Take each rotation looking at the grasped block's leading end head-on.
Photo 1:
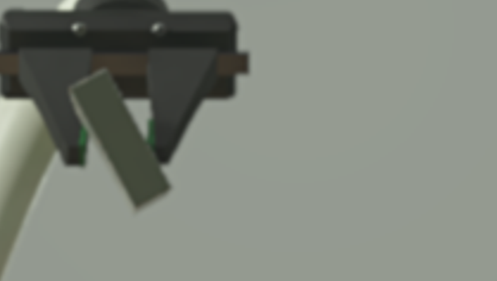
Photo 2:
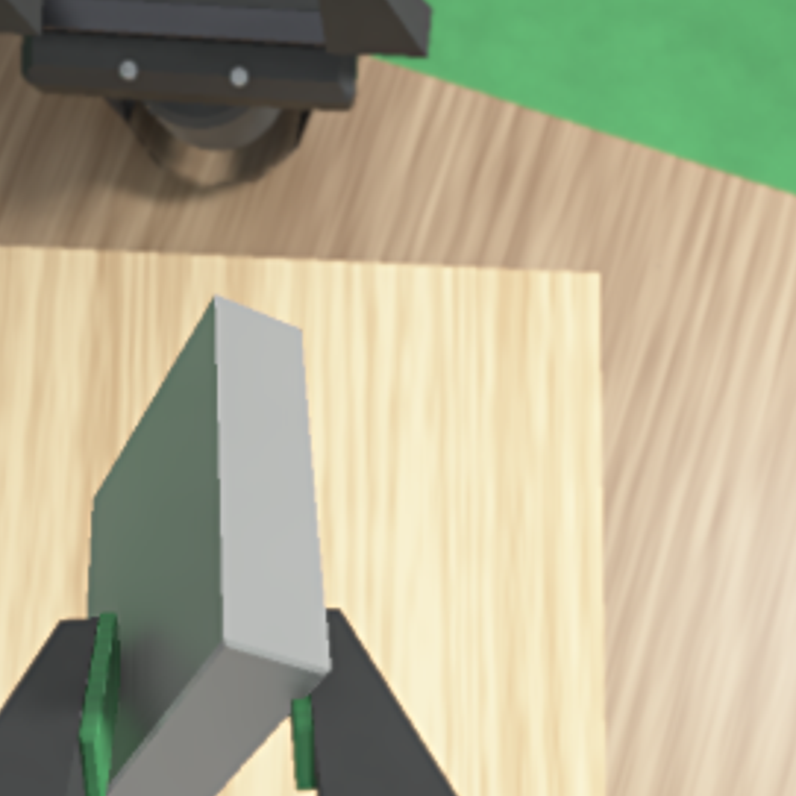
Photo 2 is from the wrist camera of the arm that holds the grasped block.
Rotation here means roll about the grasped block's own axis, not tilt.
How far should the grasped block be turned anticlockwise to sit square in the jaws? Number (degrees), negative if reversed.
-29.0
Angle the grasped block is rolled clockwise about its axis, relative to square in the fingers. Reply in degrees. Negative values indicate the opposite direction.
-29.0
